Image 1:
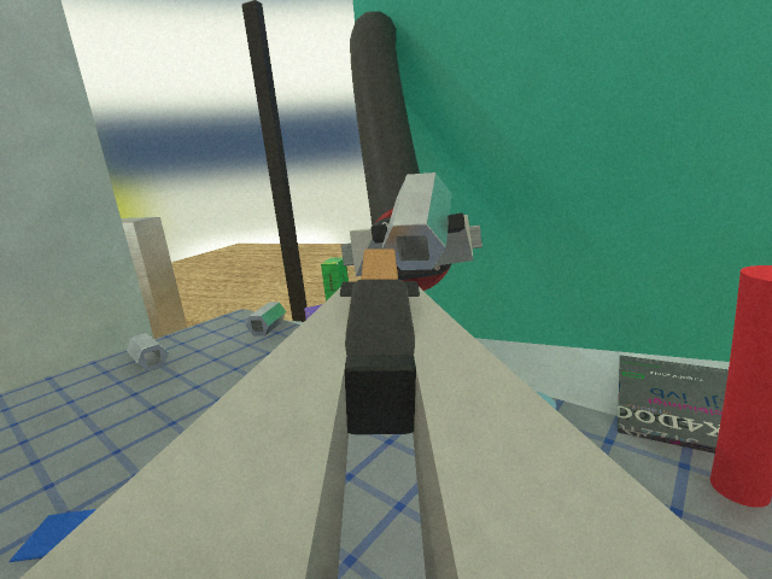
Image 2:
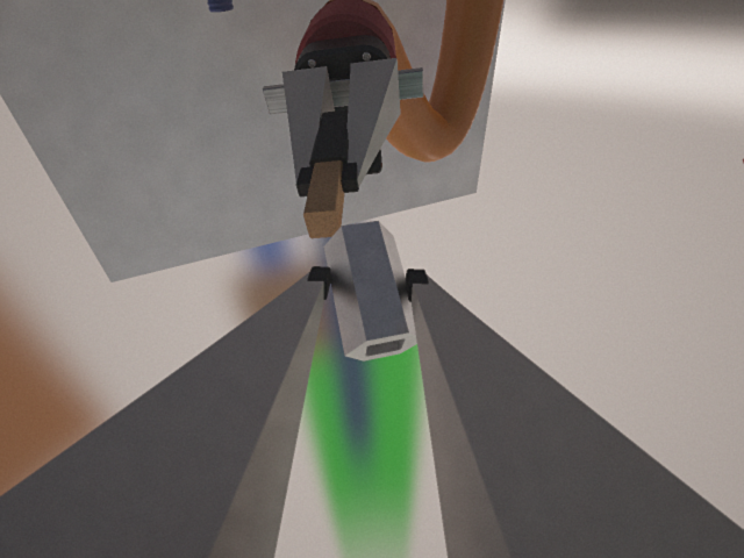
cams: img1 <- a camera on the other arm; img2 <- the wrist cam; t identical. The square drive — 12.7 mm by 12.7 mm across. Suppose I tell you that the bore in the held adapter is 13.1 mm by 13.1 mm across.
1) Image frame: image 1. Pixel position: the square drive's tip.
(379, 263)
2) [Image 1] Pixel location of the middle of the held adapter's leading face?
(412, 248)
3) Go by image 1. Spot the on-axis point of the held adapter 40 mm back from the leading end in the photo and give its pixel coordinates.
(423, 199)
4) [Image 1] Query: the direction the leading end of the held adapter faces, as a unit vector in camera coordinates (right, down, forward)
[-0.17, 0.68, -0.72]
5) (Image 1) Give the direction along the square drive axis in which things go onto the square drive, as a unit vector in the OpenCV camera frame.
[0.02, 0.39, -0.92]
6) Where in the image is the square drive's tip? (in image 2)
(322, 225)
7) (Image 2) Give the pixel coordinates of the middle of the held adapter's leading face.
(359, 240)
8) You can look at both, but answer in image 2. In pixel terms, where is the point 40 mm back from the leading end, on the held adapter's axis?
(382, 336)
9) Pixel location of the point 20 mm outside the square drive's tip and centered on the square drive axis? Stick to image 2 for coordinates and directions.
(316, 259)
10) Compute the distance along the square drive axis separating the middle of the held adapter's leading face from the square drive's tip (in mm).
5.4 mm
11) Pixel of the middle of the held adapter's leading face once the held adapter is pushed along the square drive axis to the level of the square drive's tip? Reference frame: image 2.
(359, 231)
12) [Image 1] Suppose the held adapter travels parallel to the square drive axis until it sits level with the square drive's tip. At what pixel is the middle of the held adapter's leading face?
(414, 252)
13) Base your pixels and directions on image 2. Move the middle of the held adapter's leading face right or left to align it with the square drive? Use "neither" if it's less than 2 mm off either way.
left
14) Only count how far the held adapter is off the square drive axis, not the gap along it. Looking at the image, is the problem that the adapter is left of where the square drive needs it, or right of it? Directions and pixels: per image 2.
It's right of it.
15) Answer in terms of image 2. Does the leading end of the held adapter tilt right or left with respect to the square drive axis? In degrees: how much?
left, 15.5°
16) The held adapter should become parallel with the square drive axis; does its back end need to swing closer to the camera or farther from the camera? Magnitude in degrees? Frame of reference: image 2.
closer, 17.0°
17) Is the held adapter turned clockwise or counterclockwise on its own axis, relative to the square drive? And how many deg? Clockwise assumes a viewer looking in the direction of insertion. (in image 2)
clockwise, 7.9°
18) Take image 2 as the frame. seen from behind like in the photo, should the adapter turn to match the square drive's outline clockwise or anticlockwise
anticlockwise
